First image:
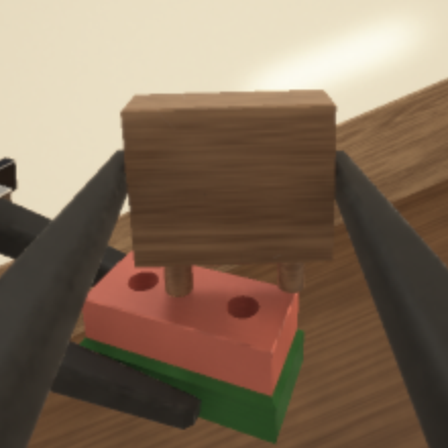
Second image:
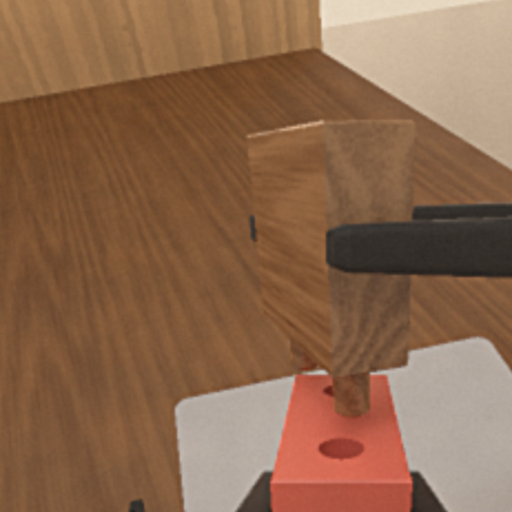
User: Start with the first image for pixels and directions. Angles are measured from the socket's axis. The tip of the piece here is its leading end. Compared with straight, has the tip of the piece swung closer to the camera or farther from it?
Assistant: closer
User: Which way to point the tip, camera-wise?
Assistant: Away from the camera.
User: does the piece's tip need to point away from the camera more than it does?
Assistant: yes
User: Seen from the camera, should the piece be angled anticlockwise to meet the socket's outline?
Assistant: No
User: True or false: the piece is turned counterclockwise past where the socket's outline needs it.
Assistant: True
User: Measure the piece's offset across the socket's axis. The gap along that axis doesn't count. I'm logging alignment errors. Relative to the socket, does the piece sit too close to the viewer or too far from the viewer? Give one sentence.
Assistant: It sits too close to the viewer.
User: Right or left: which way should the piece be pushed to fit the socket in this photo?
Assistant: It should be pushed to the left.
